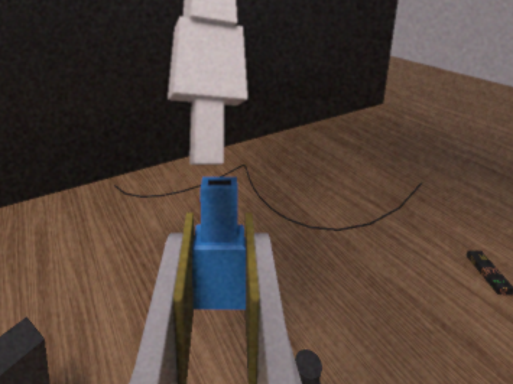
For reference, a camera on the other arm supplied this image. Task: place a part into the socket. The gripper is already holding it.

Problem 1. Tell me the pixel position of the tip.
[206, 163]
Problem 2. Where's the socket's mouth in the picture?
[219, 182]
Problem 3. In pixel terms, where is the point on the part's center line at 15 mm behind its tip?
[208, 69]
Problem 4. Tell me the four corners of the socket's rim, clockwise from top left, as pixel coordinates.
[208, 179], [230, 179], [231, 185], [207, 185]
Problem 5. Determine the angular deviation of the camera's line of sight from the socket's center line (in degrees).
66°
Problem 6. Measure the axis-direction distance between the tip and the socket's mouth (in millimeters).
11 mm
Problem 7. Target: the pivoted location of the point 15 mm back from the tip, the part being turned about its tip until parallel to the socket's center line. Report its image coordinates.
[206, 63]
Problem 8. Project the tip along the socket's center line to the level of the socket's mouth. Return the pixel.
[206, 236]
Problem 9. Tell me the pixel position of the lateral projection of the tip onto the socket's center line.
[219, 128]
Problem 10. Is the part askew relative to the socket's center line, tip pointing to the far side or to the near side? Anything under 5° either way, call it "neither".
near side
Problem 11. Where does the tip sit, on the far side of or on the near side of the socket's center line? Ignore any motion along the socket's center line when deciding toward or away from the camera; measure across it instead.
near side
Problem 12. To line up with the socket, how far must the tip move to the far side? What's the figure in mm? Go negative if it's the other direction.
18
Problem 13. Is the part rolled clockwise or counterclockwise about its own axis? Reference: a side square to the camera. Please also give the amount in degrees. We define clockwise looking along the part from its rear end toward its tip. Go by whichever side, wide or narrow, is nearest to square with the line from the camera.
counterclockwise, 17°
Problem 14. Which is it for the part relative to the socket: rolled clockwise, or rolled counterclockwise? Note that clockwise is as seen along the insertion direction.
counterclockwise
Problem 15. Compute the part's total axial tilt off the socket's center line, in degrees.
27°
